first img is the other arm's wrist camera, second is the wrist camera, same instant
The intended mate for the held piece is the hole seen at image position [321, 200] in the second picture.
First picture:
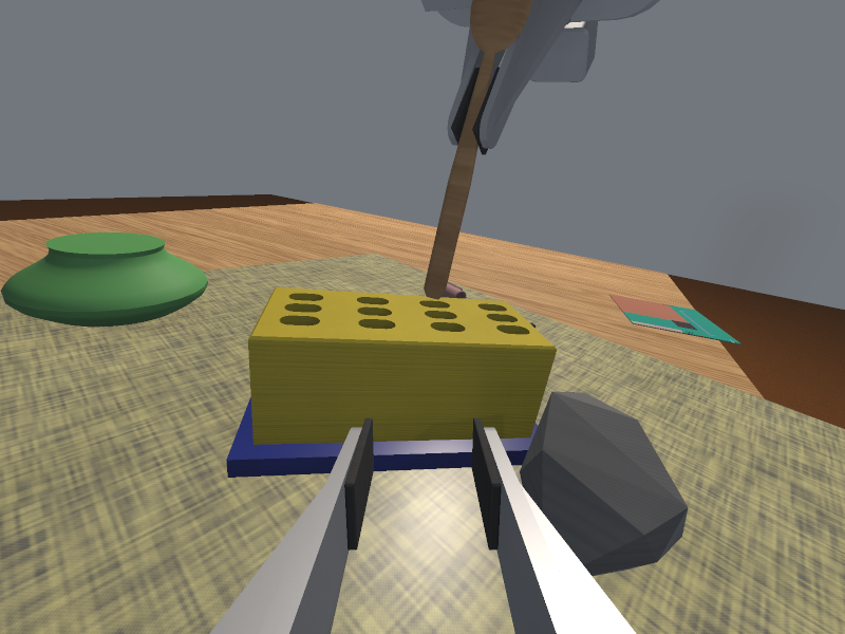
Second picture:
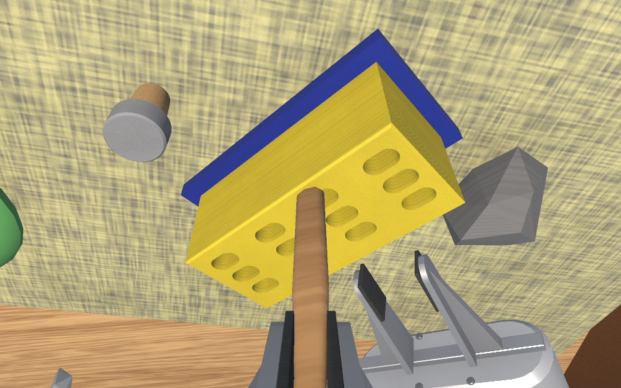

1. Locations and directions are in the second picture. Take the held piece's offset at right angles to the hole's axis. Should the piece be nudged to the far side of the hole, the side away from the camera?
Yes

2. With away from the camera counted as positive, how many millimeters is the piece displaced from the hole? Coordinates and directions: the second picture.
-6.2 mm

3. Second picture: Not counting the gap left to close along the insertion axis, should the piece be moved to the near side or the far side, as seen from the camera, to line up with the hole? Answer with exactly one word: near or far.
far

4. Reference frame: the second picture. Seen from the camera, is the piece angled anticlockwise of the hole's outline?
No

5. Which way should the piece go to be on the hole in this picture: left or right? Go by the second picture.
right

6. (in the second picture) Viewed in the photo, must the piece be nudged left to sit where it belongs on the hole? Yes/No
No

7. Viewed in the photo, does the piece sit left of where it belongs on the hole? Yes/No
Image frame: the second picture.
Yes

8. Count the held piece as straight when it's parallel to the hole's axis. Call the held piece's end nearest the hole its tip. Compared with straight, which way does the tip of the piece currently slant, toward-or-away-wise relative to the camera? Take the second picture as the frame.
Away from the camera

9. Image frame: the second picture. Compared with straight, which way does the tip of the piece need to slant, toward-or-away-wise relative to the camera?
Toward the camera

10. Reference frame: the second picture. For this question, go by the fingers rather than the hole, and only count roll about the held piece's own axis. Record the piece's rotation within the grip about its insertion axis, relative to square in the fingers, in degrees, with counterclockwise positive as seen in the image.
+15°

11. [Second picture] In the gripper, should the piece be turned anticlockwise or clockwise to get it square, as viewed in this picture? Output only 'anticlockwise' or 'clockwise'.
clockwise
